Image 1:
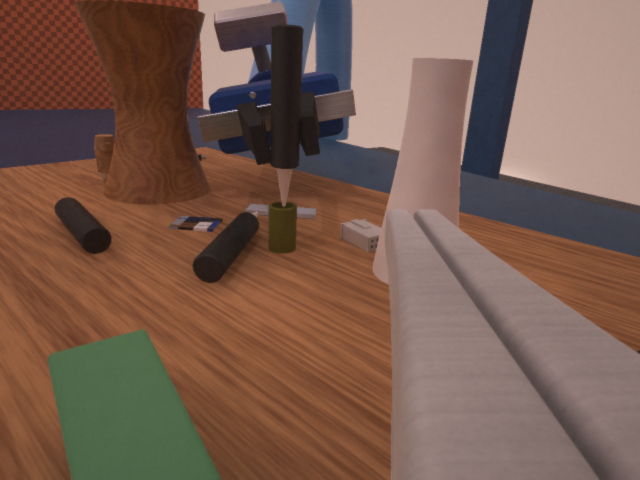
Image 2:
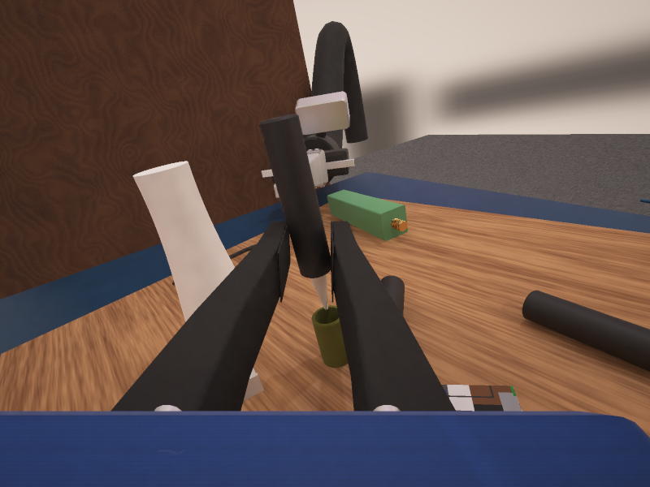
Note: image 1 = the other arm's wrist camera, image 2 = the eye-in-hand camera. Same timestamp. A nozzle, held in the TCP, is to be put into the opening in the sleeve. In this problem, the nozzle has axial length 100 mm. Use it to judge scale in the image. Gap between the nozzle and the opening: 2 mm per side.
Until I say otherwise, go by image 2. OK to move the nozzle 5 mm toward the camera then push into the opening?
Yes. It's already straight, so go ahead.
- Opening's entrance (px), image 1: (282, 205)
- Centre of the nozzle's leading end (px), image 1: (283, 205)
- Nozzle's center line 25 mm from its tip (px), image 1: (284, 165)
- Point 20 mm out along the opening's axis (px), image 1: (283, 173)
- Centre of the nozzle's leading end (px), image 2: (326, 308)
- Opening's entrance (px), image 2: (327, 315)
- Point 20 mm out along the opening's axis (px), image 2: (319, 283)
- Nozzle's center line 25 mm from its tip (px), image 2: (316, 269)
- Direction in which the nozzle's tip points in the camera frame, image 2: [0.21, 0.89, 0.41]
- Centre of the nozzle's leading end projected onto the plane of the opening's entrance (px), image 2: (326, 310)
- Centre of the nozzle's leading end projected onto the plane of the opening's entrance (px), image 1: (283, 207)
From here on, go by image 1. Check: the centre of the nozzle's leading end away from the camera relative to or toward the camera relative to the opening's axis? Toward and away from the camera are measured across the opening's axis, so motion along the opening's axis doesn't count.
Toward
